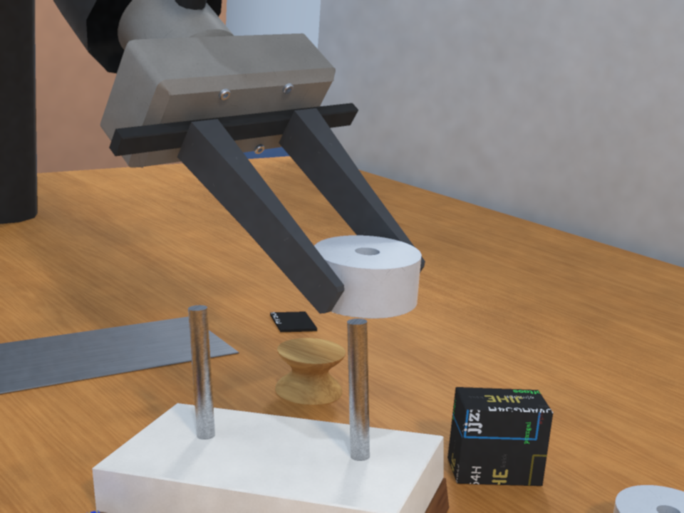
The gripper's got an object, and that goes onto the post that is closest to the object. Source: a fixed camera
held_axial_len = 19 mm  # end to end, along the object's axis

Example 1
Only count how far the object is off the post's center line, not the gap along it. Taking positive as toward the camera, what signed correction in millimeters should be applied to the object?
+2.7 mm

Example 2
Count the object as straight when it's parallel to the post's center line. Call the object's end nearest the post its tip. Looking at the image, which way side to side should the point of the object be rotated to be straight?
Right

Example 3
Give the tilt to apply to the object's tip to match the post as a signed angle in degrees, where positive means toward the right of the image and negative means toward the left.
+5°

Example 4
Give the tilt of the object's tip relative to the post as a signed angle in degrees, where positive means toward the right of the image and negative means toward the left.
-5°

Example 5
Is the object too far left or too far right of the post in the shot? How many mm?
Right, 2.9 mm

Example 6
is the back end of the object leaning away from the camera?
no

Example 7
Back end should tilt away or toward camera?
away

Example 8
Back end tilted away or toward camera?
toward
